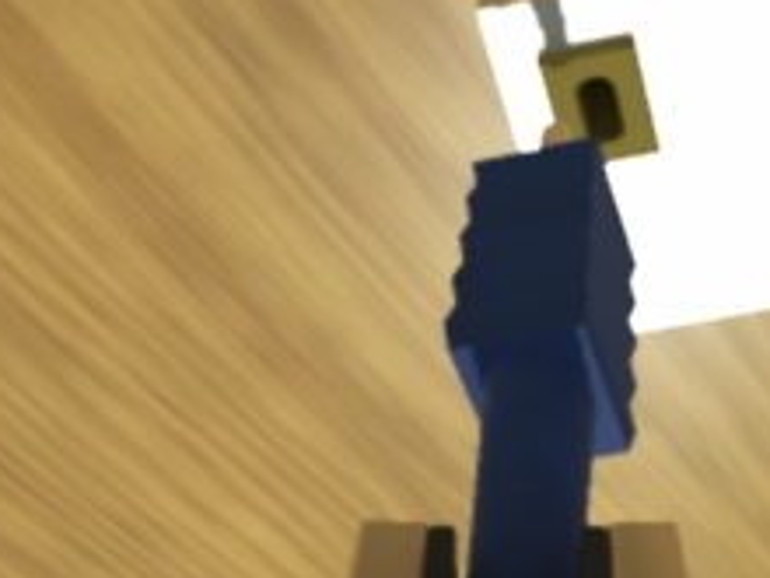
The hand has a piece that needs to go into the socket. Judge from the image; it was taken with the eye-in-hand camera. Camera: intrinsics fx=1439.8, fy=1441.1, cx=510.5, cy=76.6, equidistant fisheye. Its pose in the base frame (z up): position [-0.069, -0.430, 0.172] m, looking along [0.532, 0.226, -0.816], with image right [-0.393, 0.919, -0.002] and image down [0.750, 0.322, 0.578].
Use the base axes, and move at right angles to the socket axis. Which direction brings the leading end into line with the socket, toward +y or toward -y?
+y
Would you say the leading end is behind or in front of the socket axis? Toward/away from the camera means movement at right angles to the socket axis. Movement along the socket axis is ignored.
In front
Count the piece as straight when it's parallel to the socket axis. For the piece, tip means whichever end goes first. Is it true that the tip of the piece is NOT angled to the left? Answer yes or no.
yes
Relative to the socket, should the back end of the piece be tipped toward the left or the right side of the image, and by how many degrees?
Toward the right side, 4.0 degrees
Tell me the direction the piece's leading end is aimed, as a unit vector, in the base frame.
[0.04, 0.10, -0.99]
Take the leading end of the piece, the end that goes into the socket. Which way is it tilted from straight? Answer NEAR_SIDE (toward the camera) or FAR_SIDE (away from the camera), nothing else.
FAR_SIDE
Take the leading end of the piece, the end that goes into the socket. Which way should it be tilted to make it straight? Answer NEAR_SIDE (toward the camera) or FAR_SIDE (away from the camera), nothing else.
NEAR_SIDE
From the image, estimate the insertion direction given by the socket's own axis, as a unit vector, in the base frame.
[0.00, 0.00, -1.00]
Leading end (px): (562, 151)
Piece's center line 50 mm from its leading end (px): (535, 459)
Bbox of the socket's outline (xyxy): [576, 78, 624, 142]
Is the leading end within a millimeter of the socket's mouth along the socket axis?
No
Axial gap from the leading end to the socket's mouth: 10.1 mm
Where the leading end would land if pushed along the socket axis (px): (560, 100)
